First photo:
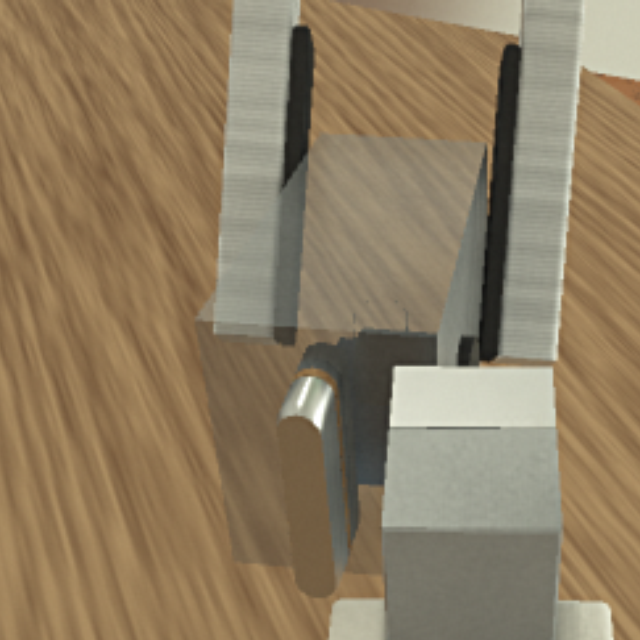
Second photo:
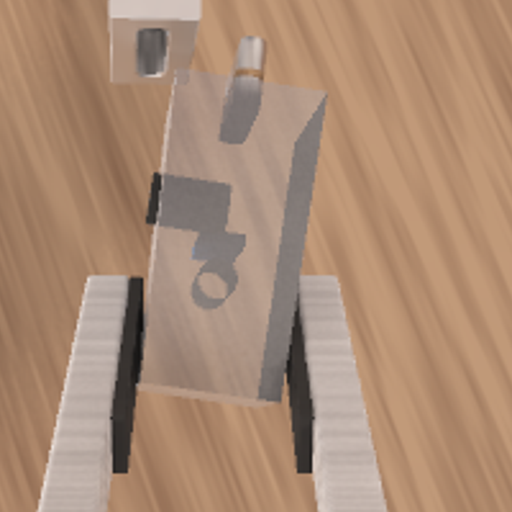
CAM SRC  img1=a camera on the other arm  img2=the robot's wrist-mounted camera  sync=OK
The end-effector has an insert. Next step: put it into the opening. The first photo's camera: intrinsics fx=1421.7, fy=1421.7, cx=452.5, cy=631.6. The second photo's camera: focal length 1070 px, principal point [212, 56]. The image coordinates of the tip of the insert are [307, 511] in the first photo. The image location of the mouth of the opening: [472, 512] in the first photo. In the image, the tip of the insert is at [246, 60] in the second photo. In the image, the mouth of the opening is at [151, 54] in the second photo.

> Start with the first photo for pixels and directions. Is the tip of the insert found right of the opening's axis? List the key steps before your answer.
Leading end at [307, 511], opening at [472, 512]
Gap along the axis ≈ 0.5 mm
Pushed straight in, it lands at [307, 515]
Its miss has a component of 164.1 px left
Scale that way ≈ 9.91 px/mm
Offset = 164.1 / 9.91 = 16.6 mm
=> No
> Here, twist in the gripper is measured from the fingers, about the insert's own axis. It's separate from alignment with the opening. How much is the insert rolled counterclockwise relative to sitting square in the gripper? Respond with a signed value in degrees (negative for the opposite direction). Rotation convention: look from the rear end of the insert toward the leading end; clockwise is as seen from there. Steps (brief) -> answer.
Across its leading end, its midline runs from [286, 510] to [329, 513]
Square in the fingers, that would run from [286, 508] to [329, 515]
So it's rolled about 6° clockwise
=> -6
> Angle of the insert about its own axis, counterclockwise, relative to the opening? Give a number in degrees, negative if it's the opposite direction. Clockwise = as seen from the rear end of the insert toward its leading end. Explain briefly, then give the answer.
Across its leading end, its midline runs from [286, 510] to [329, 513]
Matched to the opening, that would run from [286, 509] to [329, 514]
So it's rolled about 1° clockwise
=> -1
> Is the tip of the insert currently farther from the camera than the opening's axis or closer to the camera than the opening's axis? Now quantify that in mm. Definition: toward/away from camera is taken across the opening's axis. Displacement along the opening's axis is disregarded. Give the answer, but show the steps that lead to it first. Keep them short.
The first photo: leading end at [307, 511], opening at [472, 512]
The second photo: leading end at [246, 60], opening at [151, 54]
Let g be the gap along the axis, d the offset away from the first photo's camera, and s the offset to the right in the first photo
s ≈ -16.6 mm
In the first photo it looks -0.1 mm out along the axis: 0.63 g - 0.78 d - 0.07 s = -0.1
In the second photo it looks 0.8 mm out along the axis: 0.94 g + 0.33 d + 0.02 s = 0.8
Solving: g = 0.5 mm, d = 2.0 mm
=> 2.0 mm farther
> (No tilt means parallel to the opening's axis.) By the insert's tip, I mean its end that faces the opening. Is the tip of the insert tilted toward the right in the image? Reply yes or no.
no
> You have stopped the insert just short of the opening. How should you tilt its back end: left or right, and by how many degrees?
Left, 8°
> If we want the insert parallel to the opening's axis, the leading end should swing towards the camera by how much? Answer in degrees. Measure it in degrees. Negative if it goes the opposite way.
1
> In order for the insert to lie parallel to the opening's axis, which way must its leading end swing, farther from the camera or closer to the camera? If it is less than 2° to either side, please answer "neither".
neither
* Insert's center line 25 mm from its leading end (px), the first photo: [357, 374]
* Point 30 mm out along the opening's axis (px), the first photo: [473, 350]
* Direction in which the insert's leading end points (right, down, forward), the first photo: [-0.16, 0.69, -0.71]
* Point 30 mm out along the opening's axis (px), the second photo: [149, 227]
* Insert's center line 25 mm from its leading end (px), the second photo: [228, 200]
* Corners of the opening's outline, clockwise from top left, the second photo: [138, 29], [169, 29], [163, 76], [136, 76]
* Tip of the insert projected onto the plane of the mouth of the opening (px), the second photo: [246, 57]
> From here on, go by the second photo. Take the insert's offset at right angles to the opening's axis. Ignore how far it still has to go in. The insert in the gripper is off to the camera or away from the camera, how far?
Away from the camera, 1.7 mm.
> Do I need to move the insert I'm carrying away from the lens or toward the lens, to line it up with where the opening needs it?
I need to move it toward the lens.
